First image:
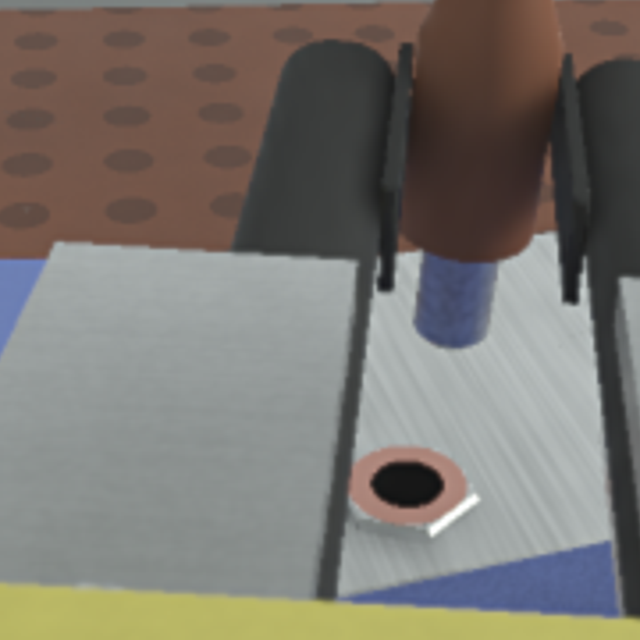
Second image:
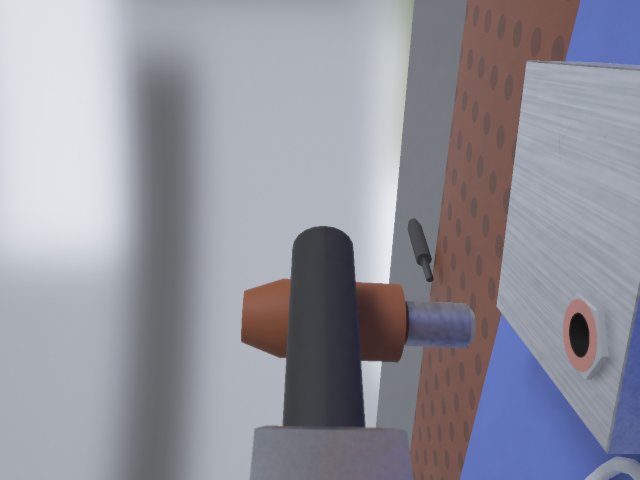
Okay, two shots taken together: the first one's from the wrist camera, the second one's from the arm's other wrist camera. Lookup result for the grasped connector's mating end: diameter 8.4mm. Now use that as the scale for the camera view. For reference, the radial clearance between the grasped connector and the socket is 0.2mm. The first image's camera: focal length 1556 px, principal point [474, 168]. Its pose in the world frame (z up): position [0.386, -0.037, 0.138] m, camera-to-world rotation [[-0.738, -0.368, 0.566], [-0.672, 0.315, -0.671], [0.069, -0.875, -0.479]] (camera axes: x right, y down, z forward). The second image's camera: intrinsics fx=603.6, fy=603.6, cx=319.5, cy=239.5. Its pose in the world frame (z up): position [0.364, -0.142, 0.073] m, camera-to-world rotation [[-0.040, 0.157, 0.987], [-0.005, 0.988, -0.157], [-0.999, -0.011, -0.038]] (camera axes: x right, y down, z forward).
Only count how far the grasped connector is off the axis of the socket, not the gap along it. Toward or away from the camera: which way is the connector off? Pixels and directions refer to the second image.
Toward the camera
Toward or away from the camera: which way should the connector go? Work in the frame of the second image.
Away from the camera
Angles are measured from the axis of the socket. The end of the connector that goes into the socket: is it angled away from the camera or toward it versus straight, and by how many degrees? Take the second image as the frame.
Away from the camera, 2.4°
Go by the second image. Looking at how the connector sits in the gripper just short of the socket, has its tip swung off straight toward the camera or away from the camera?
Its tip has swung 2.4° away from the camera.
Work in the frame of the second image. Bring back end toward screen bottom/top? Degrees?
Toward screen bottom, 2.0°
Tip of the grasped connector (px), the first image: [449, 334]
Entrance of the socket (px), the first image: [407, 484]
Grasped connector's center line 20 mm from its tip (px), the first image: [472, 176]
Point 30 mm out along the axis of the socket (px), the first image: [420, 268]
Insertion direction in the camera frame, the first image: [-0.07, 0.87, 0.48]
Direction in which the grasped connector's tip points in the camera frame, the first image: [-0.12, 0.87, 0.48]
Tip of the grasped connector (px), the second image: [470, 325]
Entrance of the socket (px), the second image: [579, 335]
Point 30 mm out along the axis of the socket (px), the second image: [426, 334]
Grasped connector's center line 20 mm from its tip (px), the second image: [365, 321]
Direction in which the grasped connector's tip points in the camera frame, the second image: [1.00, 0.05, 0.07]
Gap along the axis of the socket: 22.3 mm
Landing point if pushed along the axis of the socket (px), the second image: [587, 326]
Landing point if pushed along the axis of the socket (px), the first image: [438, 492]
